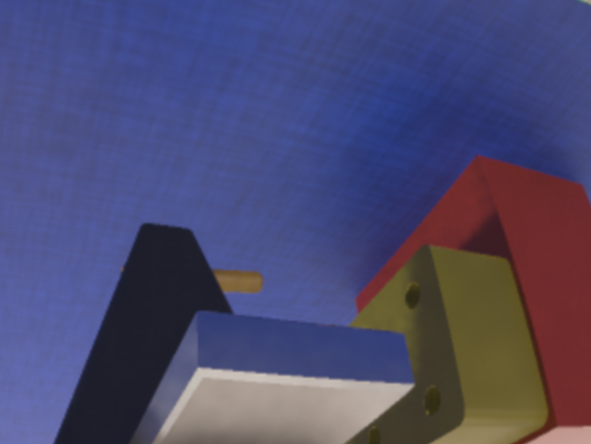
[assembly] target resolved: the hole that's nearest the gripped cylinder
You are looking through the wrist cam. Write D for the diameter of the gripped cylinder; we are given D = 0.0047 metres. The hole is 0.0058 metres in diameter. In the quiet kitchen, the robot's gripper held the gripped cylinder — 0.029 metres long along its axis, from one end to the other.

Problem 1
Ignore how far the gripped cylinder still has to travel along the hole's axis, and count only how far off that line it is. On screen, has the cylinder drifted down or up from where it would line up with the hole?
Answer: Down
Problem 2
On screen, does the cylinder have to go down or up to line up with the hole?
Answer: Up
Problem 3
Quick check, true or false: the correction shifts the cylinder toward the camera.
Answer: True
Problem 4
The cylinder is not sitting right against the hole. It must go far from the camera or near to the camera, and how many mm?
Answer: Near to the camera, by 2.1 mm.
